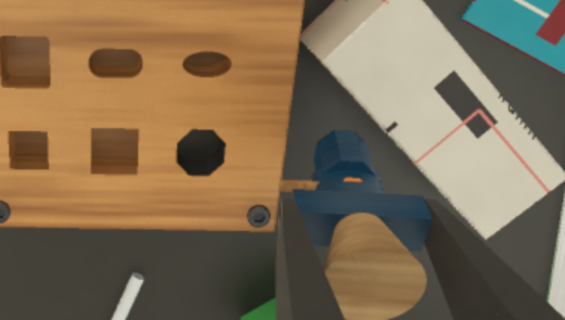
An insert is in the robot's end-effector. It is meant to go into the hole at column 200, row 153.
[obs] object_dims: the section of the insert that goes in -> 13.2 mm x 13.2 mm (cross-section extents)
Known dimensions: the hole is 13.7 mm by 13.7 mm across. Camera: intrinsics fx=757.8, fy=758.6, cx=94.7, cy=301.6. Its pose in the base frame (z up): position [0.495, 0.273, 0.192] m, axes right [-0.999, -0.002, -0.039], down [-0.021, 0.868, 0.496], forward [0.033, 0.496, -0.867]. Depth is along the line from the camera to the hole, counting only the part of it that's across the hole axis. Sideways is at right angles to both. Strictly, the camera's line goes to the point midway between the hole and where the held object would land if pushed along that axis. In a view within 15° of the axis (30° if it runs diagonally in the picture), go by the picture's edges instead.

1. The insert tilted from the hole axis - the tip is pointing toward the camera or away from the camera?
toward

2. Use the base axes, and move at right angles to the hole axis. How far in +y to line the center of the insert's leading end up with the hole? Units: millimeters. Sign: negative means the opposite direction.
3

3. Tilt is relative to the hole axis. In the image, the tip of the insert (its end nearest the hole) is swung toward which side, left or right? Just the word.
right

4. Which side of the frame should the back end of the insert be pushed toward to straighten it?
Right

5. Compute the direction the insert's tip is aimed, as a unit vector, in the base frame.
[-0.08, -0.19, -0.98]

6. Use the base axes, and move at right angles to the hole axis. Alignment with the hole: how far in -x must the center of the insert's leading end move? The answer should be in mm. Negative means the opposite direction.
-37

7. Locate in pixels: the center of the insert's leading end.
[339, 150]

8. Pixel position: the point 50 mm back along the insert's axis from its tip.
[366, 262]

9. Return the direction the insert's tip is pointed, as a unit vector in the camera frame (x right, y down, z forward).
[0.12, -0.65, 0.75]

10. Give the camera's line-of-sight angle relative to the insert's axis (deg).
30.7°

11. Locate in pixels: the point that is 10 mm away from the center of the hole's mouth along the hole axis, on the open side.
[203, 165]

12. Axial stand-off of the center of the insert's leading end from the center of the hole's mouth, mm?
4 mm

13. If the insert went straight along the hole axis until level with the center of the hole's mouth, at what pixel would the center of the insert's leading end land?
[335, 145]

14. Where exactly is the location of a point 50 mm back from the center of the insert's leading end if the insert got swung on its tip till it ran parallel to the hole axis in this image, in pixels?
[395, 225]
